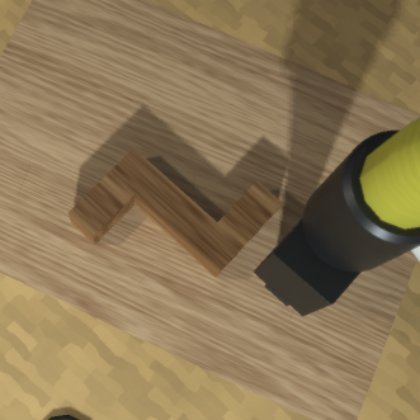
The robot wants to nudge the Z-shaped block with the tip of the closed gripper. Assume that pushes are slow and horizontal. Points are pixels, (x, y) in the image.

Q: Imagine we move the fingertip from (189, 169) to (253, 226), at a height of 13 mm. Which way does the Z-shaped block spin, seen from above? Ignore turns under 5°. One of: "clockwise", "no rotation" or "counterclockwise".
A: clockwise
